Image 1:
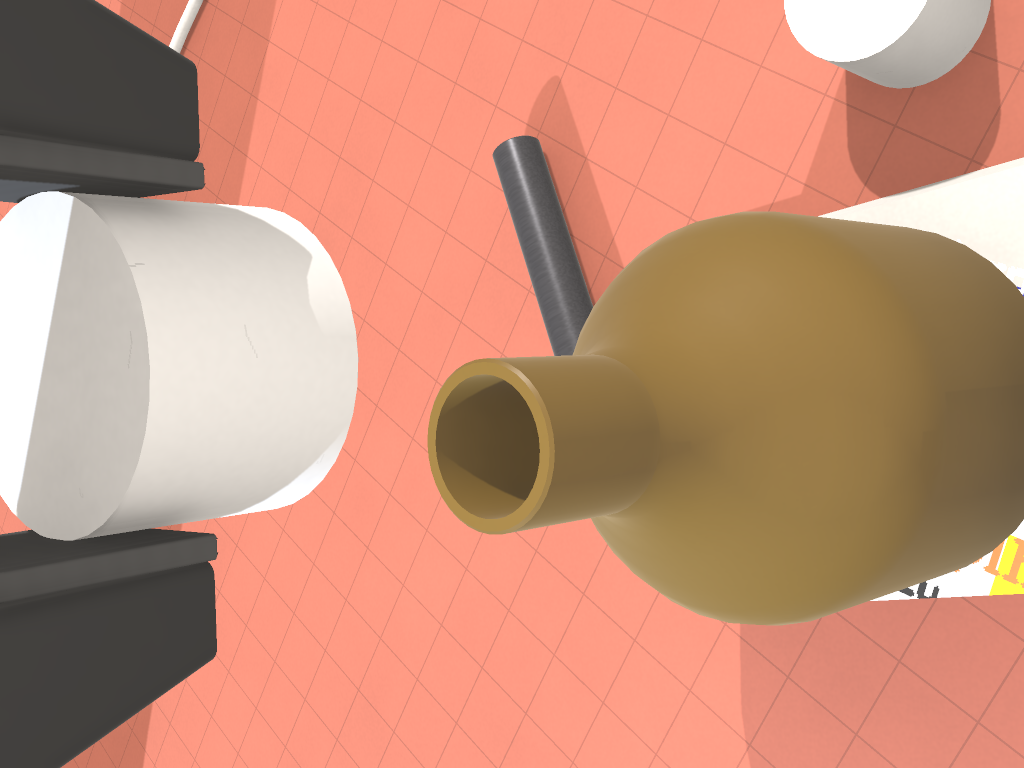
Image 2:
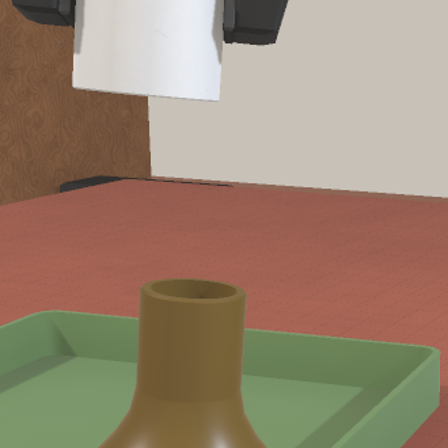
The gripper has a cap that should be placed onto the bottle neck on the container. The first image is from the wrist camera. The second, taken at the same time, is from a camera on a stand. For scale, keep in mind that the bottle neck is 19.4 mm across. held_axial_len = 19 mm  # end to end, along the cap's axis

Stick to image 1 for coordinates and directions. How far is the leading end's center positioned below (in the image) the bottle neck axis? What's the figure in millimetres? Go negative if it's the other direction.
-10
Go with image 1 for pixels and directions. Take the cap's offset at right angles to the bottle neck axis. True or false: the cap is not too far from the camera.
True
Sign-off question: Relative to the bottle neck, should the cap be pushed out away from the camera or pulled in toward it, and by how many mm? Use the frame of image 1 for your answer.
Out away from the camera, 7 mm
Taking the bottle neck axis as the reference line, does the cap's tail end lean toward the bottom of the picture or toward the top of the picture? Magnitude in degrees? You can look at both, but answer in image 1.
1 degree down
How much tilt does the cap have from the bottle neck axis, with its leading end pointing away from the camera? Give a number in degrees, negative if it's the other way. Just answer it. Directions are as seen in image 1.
3
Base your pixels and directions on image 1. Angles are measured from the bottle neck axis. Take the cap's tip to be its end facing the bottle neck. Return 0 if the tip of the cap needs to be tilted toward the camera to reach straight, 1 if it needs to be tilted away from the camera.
0
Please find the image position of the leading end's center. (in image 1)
(257, 358)
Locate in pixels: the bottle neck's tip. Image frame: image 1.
(485, 446)
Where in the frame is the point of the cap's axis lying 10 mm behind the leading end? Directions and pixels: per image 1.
(157, 362)
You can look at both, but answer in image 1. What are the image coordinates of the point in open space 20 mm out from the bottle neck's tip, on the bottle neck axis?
(342, 462)
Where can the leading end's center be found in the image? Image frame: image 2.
(146, 95)
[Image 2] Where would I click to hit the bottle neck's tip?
(194, 289)
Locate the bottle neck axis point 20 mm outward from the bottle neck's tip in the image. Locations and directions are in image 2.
(199, 181)
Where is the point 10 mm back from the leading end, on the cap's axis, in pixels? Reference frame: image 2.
(149, 38)
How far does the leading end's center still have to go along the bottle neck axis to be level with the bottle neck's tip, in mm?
34 mm
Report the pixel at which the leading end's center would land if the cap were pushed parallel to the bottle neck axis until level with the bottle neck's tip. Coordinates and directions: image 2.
(139, 278)
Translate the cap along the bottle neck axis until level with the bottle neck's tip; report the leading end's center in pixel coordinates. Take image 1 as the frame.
(525, 351)
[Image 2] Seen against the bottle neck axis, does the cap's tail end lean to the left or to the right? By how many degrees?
1 degree right
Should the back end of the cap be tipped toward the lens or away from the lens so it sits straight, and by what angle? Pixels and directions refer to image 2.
Toward the lens, 3°
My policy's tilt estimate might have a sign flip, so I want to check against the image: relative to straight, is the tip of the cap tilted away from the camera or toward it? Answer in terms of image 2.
The tip is tilted toward the camera.
